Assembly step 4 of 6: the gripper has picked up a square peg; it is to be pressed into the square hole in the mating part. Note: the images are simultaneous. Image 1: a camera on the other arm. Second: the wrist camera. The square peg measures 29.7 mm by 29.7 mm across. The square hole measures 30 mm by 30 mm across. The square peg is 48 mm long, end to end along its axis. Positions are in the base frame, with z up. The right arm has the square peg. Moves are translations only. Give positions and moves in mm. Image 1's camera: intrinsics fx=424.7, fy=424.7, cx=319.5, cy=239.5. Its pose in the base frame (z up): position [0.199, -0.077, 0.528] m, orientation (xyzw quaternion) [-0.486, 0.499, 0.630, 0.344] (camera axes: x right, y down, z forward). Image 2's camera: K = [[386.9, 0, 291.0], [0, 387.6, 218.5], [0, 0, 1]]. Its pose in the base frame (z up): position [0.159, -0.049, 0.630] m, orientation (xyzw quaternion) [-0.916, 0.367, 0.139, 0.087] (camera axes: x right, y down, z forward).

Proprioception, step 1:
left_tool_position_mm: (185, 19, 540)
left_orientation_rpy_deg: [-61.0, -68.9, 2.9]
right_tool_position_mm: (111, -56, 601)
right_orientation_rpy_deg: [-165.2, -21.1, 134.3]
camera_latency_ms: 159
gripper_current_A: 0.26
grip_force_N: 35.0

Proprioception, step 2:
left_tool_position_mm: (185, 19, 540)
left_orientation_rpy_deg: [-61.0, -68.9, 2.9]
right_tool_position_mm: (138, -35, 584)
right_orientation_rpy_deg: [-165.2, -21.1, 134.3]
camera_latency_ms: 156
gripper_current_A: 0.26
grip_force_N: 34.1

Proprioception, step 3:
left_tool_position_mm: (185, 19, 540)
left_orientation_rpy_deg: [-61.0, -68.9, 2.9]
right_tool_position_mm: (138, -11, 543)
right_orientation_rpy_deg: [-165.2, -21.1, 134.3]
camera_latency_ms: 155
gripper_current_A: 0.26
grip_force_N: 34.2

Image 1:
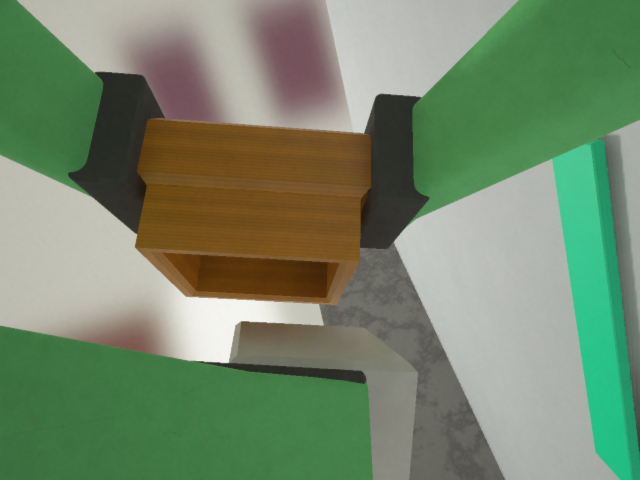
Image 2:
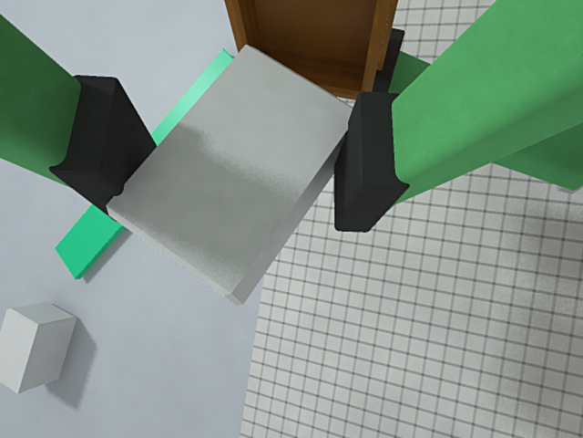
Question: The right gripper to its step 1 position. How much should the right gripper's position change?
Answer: (-27, -45, 58)
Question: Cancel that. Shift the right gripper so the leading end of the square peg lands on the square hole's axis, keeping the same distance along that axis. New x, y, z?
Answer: (142, -10, 554)
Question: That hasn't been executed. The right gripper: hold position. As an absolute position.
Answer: (138, -11, 543)
